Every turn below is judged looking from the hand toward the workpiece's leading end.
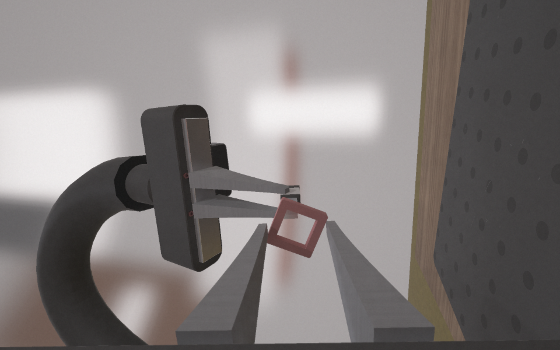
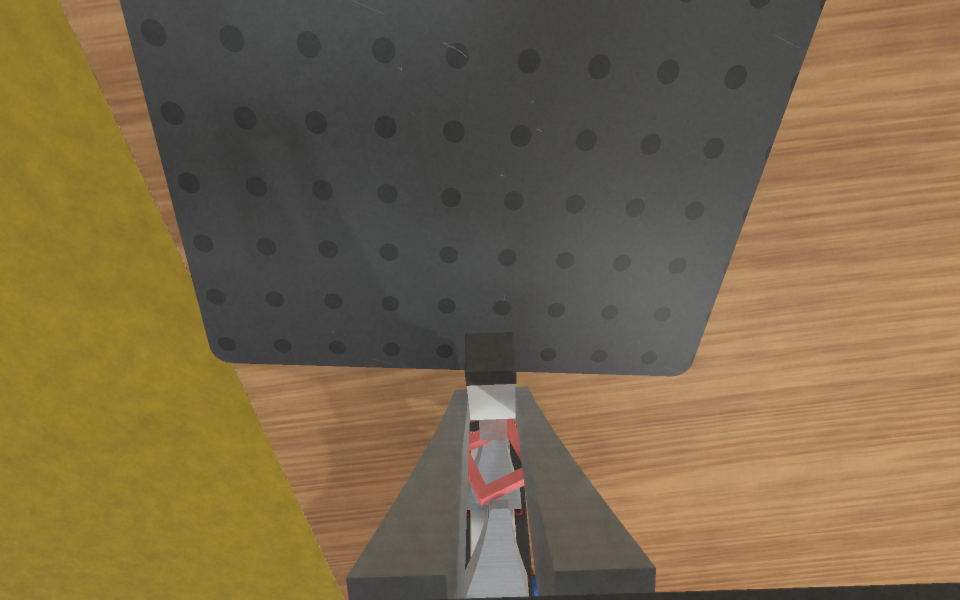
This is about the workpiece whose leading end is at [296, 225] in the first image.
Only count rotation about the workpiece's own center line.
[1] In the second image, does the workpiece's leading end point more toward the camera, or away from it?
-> toward

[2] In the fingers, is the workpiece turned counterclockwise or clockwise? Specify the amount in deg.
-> 24 degrees clockwise
